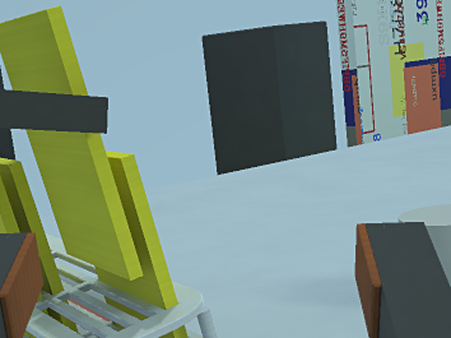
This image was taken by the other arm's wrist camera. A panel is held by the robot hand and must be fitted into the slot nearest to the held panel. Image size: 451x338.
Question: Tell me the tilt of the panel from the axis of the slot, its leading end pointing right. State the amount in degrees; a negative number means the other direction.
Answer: 0
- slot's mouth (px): (113, 299)
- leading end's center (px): (102, 264)
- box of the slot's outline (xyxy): [77, 283, 155, 320]
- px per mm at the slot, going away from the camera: 0.9
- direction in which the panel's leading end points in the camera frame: [0.25, 0.92, 0.30]
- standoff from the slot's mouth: 14 mm
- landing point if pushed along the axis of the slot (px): (113, 299)
